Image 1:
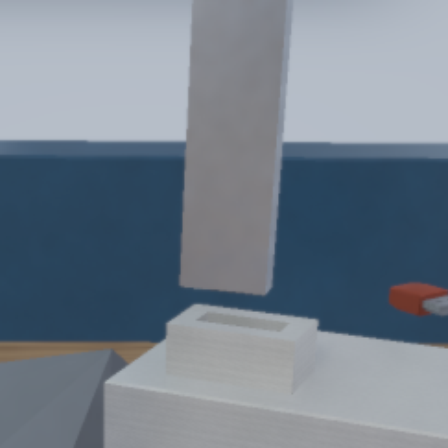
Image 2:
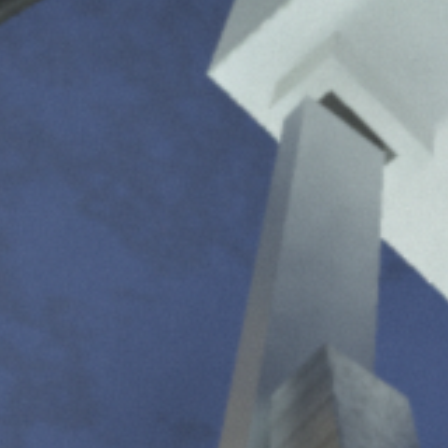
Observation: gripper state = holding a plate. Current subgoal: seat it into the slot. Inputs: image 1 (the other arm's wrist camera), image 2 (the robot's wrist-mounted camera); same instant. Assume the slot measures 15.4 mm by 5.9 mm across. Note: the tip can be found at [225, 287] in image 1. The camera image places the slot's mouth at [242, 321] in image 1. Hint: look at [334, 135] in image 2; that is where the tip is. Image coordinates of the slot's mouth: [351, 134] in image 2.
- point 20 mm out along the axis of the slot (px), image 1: [248, 206]
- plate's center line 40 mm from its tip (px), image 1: [240, 44]
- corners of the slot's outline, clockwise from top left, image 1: [195, 320], [207, 311], [290, 322], [279, 331]
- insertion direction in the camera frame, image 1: [-0.01, 0.92, 0.40]
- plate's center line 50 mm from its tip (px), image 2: [309, 345]
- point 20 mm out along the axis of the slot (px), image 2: [341, 202]
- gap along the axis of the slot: 6 mm
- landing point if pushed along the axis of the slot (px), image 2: [337, 117]
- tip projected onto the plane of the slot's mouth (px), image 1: [224, 318]
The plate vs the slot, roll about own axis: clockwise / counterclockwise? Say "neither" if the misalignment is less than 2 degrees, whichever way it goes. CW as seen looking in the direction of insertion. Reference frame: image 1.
counterclockwise
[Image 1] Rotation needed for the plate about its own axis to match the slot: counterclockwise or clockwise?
clockwise
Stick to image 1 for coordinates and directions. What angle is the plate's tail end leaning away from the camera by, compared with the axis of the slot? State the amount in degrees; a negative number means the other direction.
1
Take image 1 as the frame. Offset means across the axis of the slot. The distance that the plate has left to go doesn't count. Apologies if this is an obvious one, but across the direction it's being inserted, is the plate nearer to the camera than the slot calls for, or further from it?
further
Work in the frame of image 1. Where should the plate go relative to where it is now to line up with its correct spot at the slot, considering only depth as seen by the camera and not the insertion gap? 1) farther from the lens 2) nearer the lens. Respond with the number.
2
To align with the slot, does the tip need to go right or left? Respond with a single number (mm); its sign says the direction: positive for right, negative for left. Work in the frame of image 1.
3
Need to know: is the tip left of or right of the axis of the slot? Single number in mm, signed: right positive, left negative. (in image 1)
-3
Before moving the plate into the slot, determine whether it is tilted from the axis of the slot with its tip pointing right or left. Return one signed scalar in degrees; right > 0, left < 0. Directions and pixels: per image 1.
-1
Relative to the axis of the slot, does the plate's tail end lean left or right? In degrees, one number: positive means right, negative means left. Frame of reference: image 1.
1
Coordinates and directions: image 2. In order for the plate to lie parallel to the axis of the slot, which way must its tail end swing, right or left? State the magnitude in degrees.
left, 1 degree
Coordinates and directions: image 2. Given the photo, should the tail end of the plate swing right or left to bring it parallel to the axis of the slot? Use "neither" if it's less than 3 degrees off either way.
neither
